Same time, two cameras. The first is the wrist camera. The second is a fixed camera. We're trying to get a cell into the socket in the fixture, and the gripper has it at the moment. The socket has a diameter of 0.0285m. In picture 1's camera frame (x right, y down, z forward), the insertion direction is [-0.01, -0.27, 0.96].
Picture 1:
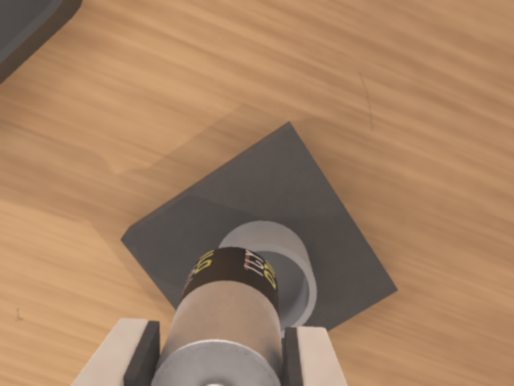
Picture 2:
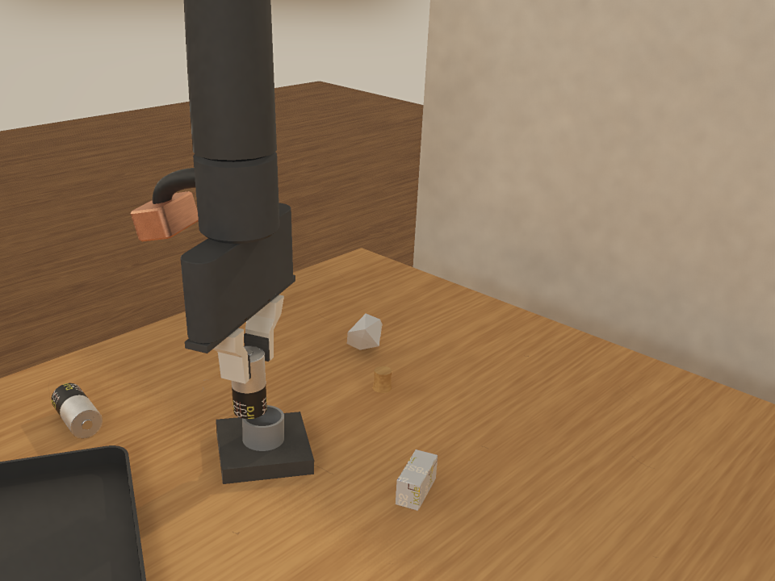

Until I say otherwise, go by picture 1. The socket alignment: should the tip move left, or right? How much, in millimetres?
Right, 9.2 mm

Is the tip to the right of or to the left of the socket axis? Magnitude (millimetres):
Left, 9.2 mm

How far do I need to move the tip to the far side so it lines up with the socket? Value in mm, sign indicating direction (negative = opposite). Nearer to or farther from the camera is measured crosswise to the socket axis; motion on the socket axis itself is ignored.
6.2

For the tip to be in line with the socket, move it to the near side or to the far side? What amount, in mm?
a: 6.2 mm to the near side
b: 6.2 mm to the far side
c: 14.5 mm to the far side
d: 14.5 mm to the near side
b

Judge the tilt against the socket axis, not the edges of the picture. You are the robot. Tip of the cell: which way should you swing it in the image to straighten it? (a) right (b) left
b

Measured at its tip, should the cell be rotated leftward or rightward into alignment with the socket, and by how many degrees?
Leftward, 1.7°

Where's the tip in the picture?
(232,288)

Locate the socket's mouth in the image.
(263,293)

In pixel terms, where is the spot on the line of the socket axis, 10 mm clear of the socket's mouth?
(264,309)

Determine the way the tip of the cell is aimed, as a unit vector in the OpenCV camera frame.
[0.02, -0.25, 0.97]

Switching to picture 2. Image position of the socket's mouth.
(263,416)

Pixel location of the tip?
(250,409)

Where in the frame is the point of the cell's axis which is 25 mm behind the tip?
(248,382)

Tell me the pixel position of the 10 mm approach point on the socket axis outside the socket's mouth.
(263,405)

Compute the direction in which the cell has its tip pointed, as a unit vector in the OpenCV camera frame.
[-0.02, 0.90, 0.43]

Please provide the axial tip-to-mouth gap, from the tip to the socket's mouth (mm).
9.3 mm

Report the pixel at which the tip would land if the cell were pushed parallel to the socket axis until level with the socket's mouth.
(250,420)

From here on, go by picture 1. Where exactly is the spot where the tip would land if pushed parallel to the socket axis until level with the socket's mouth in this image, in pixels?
(233,275)

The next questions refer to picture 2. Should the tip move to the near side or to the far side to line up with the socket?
Far side

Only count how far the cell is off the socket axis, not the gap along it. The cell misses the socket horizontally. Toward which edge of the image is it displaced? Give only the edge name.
left

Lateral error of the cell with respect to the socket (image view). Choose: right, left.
Left

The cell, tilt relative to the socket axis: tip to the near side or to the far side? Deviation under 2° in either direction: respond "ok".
ok
